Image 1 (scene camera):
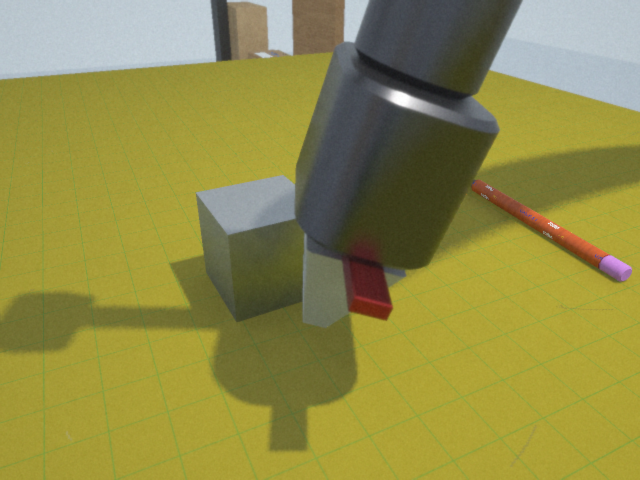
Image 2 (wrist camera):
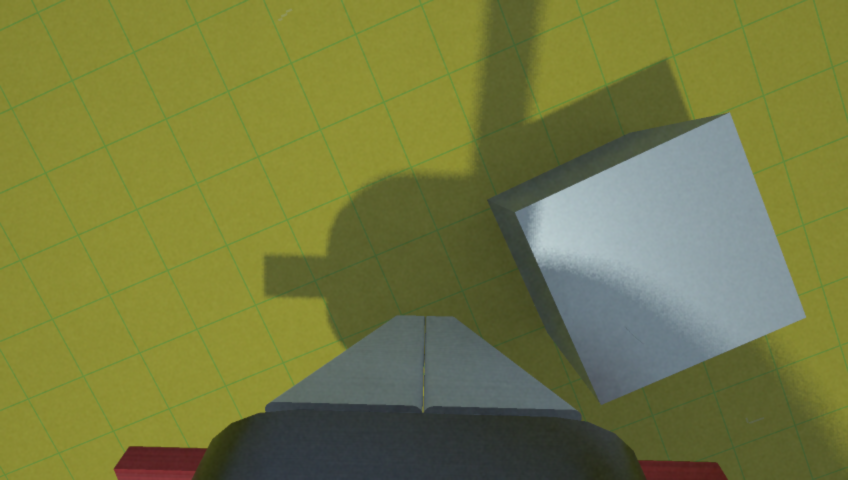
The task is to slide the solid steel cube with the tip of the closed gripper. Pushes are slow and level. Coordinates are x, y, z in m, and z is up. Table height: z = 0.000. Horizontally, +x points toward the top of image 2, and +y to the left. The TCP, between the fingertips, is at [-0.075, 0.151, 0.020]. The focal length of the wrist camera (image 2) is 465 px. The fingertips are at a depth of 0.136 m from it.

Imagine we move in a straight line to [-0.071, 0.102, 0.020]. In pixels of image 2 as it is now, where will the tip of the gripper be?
[592, 317]

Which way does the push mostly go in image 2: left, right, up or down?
right

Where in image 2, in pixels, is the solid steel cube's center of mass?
[617, 247]

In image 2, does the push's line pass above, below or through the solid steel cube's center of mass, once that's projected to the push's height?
Below it

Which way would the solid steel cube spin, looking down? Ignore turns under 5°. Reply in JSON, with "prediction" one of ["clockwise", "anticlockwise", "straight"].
{"prediction": "anticlockwise"}

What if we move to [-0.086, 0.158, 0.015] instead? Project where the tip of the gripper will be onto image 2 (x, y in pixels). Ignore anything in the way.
[400, 358]
